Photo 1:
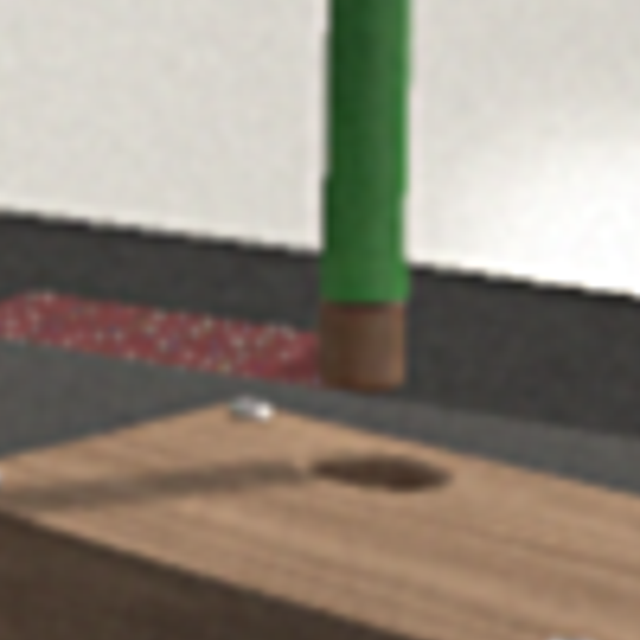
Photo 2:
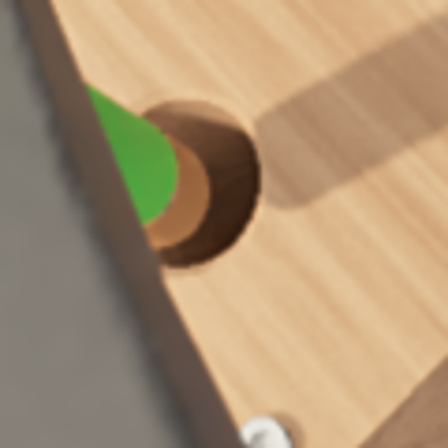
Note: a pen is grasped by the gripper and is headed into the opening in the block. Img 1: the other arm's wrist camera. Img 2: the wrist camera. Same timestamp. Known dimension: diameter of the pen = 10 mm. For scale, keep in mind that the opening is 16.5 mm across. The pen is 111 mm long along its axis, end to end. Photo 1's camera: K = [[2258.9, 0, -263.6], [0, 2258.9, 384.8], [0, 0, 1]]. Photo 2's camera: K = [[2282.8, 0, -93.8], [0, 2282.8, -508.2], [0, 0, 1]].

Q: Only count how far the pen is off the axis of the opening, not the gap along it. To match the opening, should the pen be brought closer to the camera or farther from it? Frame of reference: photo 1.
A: Closer
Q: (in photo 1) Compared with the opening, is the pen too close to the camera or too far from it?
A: Too far
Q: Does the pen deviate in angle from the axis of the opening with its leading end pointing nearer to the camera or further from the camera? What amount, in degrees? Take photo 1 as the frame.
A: Nearer, 1 deg
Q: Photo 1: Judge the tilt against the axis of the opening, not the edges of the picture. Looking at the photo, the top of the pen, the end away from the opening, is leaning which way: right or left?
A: left
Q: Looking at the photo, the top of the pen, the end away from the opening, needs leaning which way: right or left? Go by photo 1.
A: right
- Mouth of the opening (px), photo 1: (374, 469)
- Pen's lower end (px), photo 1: (359, 386)
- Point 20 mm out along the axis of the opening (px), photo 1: (392, 307)
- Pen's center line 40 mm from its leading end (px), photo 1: (368, 52)
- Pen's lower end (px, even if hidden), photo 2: (160, 194)
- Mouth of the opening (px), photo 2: (178, 179)
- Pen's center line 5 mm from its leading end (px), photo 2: (144, 184)
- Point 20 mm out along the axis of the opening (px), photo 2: (100, 130)
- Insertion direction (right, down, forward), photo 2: [0.45, 0.46, 0.77]
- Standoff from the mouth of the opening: 9 mm
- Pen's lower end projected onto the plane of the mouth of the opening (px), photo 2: (195, 215)
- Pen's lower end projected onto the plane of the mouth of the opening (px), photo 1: (351, 461)
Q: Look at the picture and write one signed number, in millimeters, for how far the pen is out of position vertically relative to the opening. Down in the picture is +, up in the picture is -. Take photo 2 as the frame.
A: +4 mm
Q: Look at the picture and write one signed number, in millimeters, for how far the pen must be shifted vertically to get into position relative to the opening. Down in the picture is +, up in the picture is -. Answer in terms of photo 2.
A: -4 mm
